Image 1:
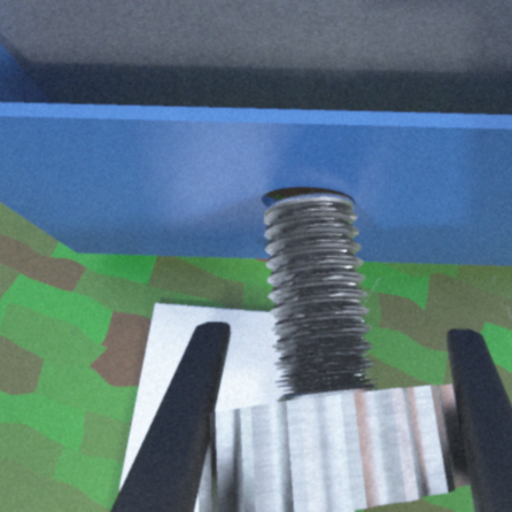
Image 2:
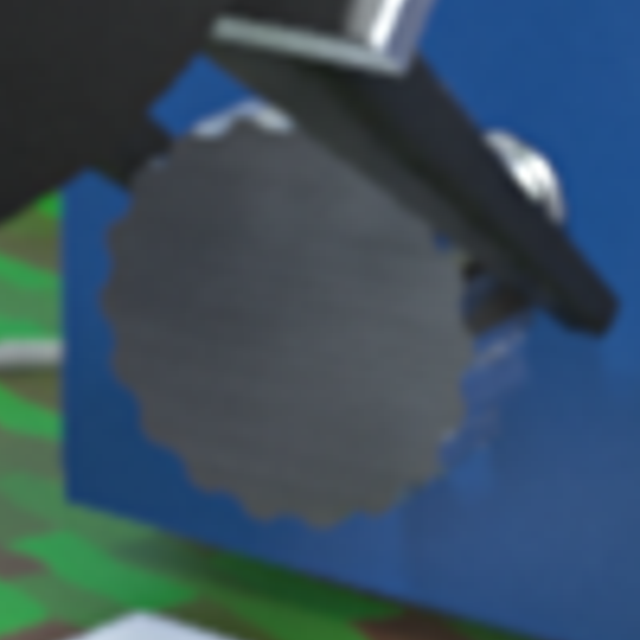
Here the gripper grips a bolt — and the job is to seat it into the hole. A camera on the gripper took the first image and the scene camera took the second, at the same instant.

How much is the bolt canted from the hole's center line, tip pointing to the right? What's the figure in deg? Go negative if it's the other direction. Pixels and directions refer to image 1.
-7.9
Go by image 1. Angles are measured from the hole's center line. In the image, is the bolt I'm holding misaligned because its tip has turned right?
No
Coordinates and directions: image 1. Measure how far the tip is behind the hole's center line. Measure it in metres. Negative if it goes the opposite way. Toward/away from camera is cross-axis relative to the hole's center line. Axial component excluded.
-0.001
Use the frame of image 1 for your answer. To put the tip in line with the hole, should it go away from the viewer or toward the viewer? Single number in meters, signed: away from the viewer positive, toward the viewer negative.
0.001
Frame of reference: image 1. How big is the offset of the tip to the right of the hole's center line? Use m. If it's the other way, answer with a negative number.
0.000
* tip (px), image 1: [309, 207]
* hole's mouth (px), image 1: [308, 202]
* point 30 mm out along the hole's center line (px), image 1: [301, 351]
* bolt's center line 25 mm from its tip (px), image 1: [321, 330]
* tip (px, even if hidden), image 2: [494, 209]
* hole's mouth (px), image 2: [498, 212]
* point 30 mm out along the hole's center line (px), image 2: [354, 270]
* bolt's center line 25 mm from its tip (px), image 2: [398, 261]
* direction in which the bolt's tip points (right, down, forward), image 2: [0.39, -0.28, 0.88]
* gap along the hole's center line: 0.001 m
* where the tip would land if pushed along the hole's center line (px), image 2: [500, 206]
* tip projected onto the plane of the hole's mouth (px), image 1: [309, 201]
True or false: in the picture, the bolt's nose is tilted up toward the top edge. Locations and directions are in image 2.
True
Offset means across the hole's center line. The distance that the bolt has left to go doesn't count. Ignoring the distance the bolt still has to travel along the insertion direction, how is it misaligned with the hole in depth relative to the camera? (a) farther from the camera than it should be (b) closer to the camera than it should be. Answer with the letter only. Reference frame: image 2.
b
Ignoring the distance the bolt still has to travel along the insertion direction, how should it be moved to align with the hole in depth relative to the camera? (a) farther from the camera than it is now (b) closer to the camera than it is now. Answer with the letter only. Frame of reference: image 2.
a
